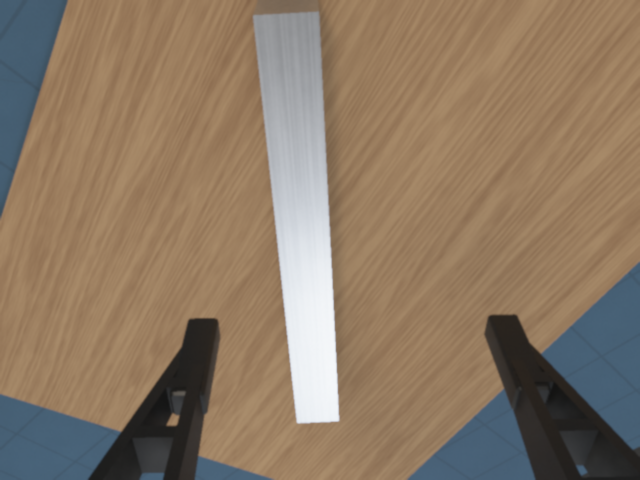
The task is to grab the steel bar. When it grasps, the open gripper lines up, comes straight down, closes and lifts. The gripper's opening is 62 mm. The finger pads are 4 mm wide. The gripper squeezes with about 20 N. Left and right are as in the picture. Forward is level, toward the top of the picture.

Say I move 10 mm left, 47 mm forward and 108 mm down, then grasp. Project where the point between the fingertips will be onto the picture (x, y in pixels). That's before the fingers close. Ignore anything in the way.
(307, 8)

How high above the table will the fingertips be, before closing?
12 mm

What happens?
It swings in the fingers, since they grip too far from its center of mass.
